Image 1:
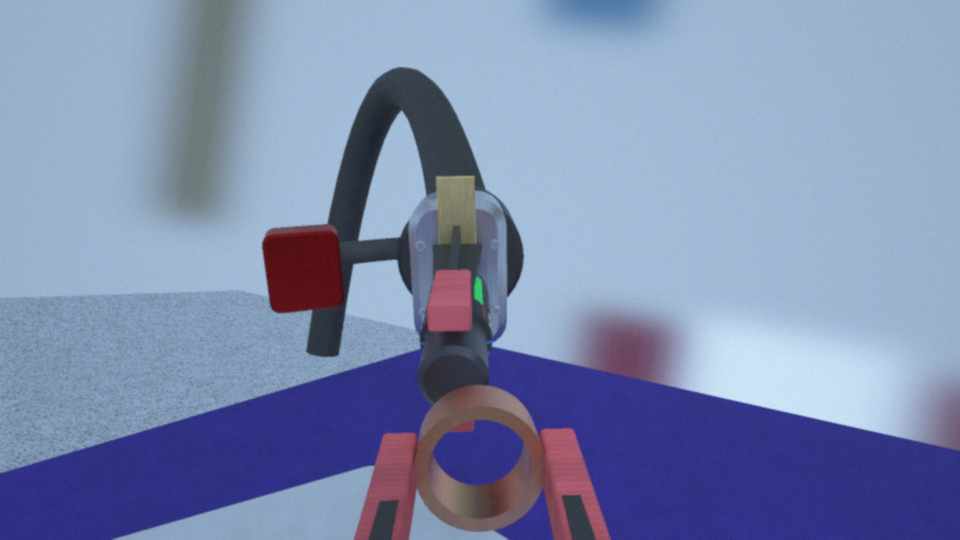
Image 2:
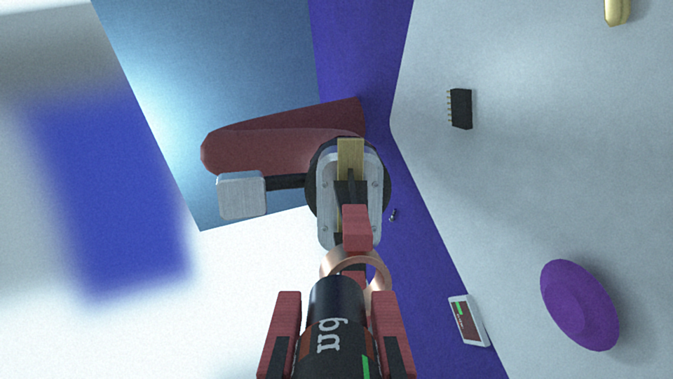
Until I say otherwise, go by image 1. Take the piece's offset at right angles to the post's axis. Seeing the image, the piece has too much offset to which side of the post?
The right
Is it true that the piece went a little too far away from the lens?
Yes
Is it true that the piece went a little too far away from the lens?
Yes
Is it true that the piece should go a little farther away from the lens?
No
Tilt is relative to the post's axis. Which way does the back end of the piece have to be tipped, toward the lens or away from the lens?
Away from the lens
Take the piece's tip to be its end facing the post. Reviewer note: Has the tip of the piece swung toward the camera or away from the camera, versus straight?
The tip has swung 10° away from the camera.
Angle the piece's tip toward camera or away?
toward
